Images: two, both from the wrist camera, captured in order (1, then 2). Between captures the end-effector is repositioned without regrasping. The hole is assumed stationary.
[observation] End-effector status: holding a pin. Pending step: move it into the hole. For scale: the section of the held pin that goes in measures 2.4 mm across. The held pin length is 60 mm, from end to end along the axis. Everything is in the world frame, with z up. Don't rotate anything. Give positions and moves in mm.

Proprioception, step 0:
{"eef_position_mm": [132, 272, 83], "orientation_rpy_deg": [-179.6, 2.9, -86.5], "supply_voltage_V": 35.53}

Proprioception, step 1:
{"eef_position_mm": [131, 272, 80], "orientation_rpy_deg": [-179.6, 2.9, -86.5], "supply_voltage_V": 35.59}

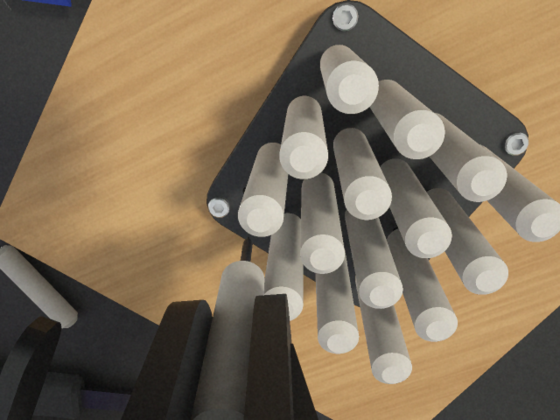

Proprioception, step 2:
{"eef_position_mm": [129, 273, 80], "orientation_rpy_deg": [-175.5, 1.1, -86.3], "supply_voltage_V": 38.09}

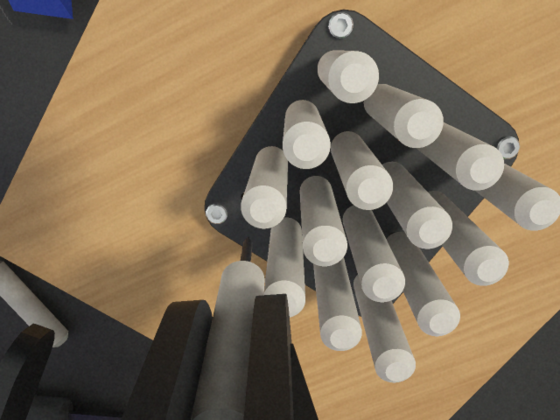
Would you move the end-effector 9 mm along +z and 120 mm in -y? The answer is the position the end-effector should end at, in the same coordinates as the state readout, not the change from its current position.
[129, 153, 89]
